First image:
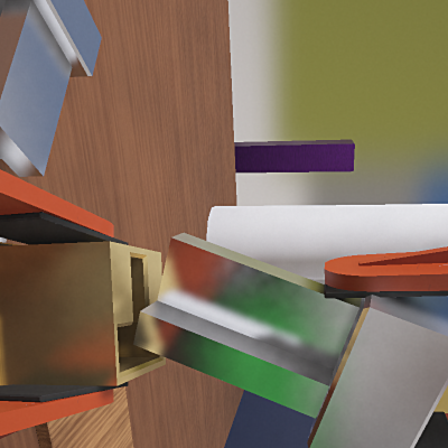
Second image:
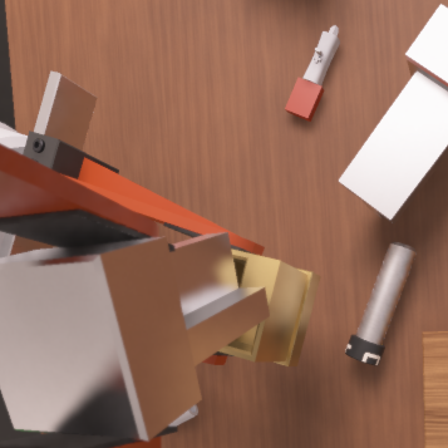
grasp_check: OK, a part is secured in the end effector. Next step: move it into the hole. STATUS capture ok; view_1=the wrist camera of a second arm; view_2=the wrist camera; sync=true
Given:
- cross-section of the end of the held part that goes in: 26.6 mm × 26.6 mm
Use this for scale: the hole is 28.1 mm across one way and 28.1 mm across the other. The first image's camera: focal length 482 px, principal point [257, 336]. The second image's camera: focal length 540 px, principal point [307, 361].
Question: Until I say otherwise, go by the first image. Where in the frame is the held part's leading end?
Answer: [166, 282]
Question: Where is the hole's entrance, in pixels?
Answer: [141, 311]
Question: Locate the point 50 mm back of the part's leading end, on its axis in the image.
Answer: [346, 352]
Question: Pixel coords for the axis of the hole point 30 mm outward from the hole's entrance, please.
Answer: [254, 309]
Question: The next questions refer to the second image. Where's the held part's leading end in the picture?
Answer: [225, 276]
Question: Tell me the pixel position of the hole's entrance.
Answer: [221, 299]
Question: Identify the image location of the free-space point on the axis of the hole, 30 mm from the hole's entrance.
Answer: [173, 287]
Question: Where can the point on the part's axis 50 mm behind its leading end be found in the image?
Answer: [117, 324]
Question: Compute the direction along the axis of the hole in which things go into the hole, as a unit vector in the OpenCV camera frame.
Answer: [0.29, 0.00, 0.96]
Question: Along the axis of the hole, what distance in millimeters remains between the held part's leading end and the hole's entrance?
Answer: 6.3 mm
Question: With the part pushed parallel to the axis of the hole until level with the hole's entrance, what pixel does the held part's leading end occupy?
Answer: [233, 279]
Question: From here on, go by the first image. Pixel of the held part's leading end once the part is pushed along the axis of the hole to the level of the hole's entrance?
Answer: [144, 283]
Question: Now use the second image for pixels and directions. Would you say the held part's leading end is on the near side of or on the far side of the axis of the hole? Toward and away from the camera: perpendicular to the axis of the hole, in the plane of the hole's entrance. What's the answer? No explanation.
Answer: near side
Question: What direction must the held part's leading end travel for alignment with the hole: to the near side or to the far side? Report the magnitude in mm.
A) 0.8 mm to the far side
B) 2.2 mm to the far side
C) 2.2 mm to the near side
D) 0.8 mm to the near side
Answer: B
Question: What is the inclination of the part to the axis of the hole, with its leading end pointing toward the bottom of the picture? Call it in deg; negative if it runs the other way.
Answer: -22
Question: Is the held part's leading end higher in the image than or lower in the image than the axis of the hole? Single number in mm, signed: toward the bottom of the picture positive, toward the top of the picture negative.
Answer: -7.4
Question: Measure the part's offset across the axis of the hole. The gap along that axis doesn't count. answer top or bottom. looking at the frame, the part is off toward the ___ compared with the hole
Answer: top
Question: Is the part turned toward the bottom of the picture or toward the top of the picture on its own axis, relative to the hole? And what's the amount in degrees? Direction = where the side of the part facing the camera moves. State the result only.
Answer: up, 16°
